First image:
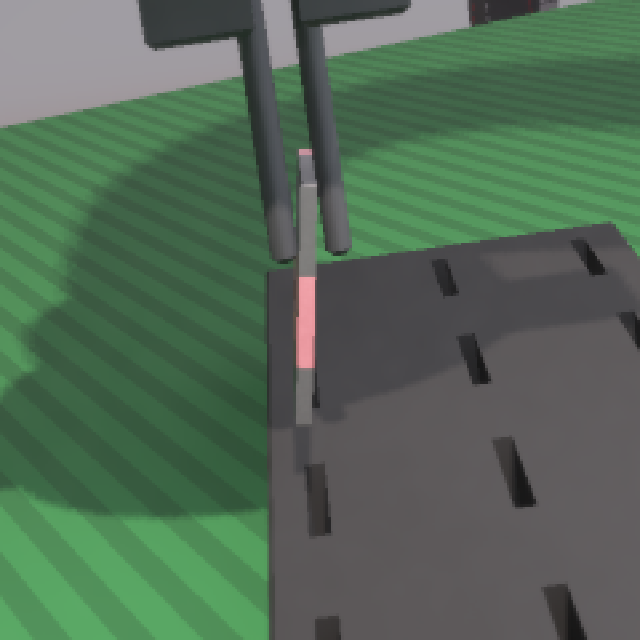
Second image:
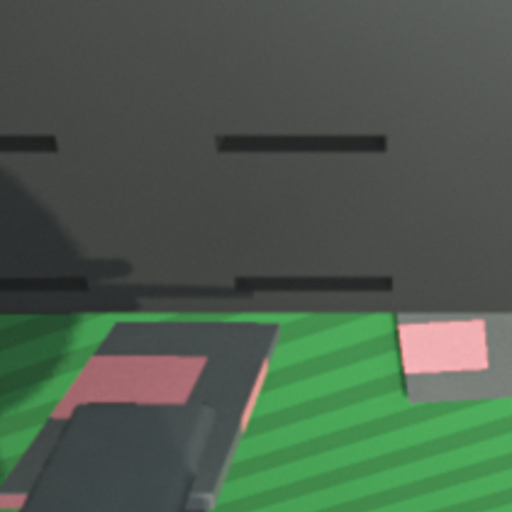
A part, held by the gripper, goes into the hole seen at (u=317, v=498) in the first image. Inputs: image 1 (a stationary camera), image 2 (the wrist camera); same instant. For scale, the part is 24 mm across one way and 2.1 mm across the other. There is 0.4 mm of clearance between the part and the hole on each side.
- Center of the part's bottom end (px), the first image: (301, 398)
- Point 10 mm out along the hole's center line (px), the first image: (306, 426)
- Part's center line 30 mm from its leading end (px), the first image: (306, 181)
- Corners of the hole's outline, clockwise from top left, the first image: (304, 465), (324, 462), (331, 534), (308, 537)
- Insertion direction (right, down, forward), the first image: [0.14, 0.94, 0.33]
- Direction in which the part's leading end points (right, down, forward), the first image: [-0.02, 0.95, 0.31]
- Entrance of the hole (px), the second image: (313, 284)
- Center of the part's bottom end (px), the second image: (199, 327)
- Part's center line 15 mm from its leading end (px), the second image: (161, 397)
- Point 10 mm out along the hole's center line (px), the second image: (301, 331)
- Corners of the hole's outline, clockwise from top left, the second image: (233, 277), (392, 276), (393, 291), (235, 291)
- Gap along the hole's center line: 0.9 cm
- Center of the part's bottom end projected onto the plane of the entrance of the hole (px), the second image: (215, 286)
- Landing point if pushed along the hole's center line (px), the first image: (310, 456)

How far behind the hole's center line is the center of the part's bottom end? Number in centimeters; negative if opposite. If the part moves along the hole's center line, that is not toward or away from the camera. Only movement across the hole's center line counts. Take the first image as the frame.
1.5

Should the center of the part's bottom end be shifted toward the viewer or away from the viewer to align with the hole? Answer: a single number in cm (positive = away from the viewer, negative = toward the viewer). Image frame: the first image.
-1.5

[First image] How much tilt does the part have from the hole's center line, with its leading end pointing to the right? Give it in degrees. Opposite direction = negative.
-9

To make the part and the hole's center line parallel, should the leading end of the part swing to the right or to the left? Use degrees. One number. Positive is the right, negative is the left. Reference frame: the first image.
9

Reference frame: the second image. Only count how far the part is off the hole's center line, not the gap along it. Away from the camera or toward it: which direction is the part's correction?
Toward the camera.

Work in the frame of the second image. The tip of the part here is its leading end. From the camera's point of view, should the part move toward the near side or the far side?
Toward the near side.
